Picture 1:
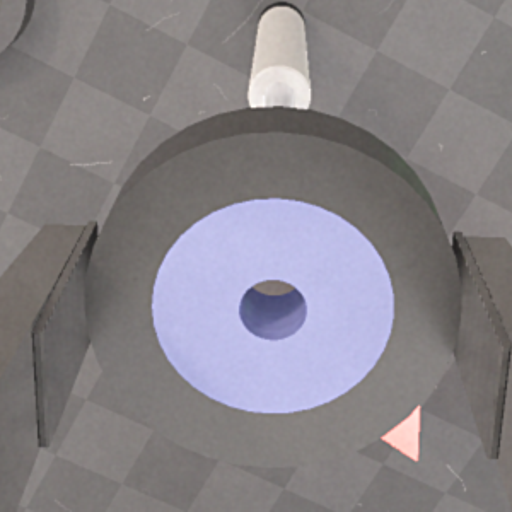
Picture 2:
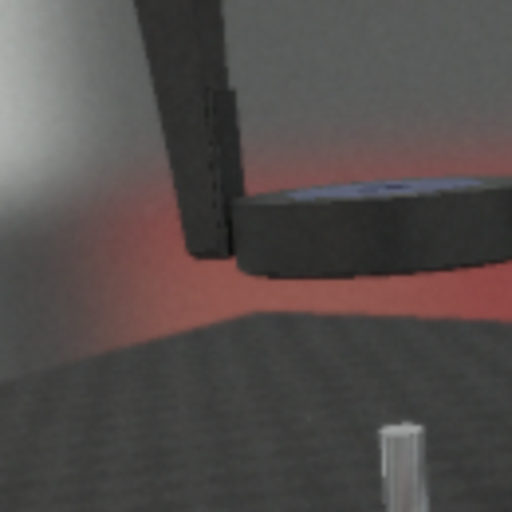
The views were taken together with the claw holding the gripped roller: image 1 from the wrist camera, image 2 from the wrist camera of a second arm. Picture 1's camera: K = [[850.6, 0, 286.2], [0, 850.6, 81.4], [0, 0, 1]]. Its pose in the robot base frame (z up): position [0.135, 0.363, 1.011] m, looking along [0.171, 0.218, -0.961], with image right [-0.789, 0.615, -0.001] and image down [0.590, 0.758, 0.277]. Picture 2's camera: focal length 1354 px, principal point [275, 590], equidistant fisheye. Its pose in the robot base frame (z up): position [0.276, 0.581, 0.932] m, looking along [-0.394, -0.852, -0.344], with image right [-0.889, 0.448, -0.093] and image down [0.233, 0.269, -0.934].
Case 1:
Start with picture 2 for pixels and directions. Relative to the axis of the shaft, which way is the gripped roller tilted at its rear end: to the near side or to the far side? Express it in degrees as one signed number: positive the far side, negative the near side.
0.0

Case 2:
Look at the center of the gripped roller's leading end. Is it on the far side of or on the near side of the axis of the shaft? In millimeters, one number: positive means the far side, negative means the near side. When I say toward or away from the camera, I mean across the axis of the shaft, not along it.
0.0
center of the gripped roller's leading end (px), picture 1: [274, 267]
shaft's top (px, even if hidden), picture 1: [276, 188]
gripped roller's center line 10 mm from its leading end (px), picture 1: [273, 307]
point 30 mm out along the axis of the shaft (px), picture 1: [273, 279]
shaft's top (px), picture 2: [401, 429]
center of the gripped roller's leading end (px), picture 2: [389, 258]
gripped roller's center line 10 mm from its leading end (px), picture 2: [383, 192]
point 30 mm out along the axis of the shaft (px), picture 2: [387, 237]
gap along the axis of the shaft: 26.8 mm
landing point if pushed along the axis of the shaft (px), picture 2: [401, 429]
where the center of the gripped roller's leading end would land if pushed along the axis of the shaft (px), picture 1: [276, 188]
